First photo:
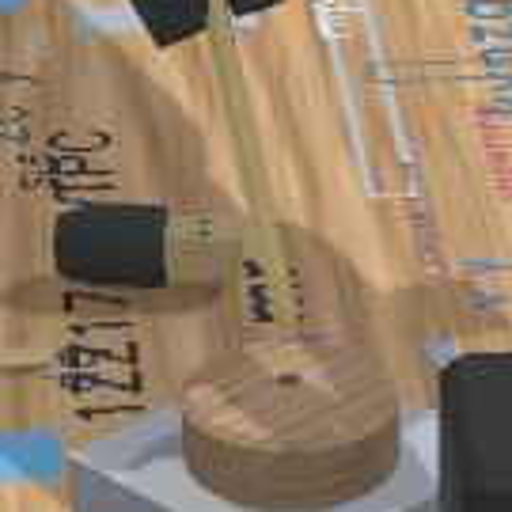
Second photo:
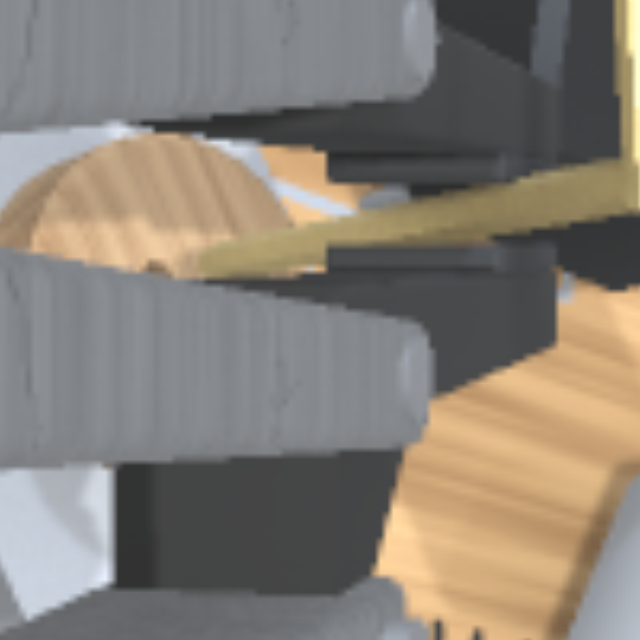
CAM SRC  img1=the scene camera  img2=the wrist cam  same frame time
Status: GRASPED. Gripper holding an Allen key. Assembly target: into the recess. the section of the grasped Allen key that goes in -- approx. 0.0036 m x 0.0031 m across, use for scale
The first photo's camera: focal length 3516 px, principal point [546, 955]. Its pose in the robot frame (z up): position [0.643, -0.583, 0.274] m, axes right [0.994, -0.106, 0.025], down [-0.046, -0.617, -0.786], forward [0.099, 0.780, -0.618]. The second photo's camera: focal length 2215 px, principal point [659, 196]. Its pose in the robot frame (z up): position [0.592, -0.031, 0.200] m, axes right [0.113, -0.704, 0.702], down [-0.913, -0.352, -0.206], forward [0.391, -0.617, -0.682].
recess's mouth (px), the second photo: [159, 281]
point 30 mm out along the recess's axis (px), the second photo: [353, 218]
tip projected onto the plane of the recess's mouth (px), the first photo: [288, 378]
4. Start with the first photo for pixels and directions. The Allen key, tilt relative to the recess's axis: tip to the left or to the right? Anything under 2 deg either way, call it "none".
right
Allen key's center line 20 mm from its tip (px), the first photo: [256, 185]
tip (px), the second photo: [215, 262]
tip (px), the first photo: [287, 320]
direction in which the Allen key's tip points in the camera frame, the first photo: [0.18, 0.87, 0.46]
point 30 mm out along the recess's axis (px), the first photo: [284, 188]
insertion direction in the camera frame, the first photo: [-0.03, 0.79, 0.62]
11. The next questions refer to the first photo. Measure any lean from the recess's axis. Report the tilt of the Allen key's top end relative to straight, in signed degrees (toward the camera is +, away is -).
-11°
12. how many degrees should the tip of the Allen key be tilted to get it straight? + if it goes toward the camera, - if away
-11°
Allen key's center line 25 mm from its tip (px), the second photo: [322, 242]
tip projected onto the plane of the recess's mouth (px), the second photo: [158, 281]
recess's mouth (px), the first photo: [288, 379]
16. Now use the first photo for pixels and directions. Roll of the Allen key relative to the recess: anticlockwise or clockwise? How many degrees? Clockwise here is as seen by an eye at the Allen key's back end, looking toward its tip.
Unclear from this view: probably between 46 deg clockwise and 3 deg clockwise. I'd look again from closer, or from another side.
